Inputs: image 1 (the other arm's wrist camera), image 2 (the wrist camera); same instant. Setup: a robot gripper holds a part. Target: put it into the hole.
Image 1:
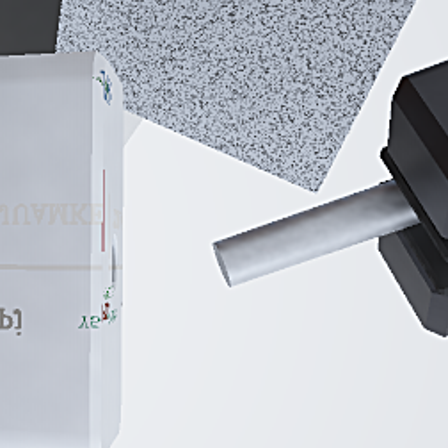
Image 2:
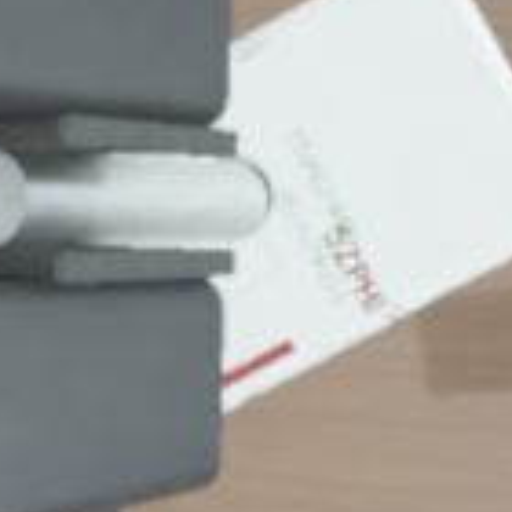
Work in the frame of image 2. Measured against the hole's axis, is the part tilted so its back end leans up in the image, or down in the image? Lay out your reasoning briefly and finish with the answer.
Tip at (231, 203)
20 mm back along its center line: (67, 199)
If it were straight, that would be at (202, 176)
The difference has a component of 19.4 px down in the image
At about 18.95 px/mm, that's 19.4 / 18.95 = 1.0 mm
Its back end leans asin(1.0 / 20) = 3° that way, so its tip points up in the image
=> Down

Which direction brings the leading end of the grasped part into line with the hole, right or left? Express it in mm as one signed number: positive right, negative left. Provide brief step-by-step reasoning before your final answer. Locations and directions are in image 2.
Tip at (231, 203), hole at (230, 196)
Gap along the axis ≈ 10.9 mm
Pushed straight in, it lands at (243, 214)
Its miss has a component of 13.0 px right
Scale that way ≈ 14.98 px/mm
Offset = 13.0 / 14.98 = 0.9 mm
=> -0.9

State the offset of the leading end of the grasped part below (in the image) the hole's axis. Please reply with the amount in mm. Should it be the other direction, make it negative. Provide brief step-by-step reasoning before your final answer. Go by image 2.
Tip at (231, 203), hole at (230, 196)
Gap along the axis ≈ 10.9 mm
Pushed straight in, it lands at (243, 214)
Its miss has a component of 18.2 px down in the image
Scale that way ≈ 14.94 px/mm
Offset = 18.2 / 14.94 = 1.2 mm
=> 1.2

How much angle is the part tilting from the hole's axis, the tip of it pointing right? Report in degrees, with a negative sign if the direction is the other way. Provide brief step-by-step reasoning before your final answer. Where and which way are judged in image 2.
Tip at (231, 203)
20 mm back along its center line: (67, 199)
If it were straight, that would be at (202, 176)
The difference has a component of 138.5 px left
At about 18.87 px/mm, that's 138.5 / 18.87 = 7.3 mm
Its back end leans asin(7.3 / 20) = 21° that way, so its tip points right
=> 21

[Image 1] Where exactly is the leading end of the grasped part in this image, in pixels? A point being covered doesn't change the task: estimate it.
(221, 264)

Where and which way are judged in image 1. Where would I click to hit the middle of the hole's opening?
(114, 261)

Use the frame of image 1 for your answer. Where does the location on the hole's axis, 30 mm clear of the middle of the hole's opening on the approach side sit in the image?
(428, 265)

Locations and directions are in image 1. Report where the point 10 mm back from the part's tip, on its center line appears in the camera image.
(319, 231)

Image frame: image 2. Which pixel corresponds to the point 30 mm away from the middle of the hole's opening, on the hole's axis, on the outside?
(187, 154)

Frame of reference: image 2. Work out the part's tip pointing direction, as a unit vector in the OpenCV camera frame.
[0.50, 0.01, 0.87]

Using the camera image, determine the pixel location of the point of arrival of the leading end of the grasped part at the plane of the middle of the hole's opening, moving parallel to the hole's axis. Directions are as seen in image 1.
(113, 263)

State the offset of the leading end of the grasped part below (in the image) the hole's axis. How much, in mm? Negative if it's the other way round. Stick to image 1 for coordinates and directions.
0.2
